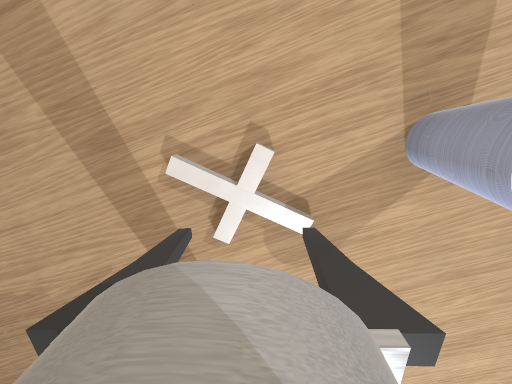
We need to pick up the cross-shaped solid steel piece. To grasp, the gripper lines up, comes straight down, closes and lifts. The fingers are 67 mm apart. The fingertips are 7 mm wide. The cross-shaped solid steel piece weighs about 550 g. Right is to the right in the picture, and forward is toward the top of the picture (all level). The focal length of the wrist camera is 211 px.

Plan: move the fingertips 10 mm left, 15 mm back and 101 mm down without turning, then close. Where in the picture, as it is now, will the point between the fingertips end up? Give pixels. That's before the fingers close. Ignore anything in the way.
(243, 198)

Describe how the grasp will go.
It's held firmly, and lifts cleanly.
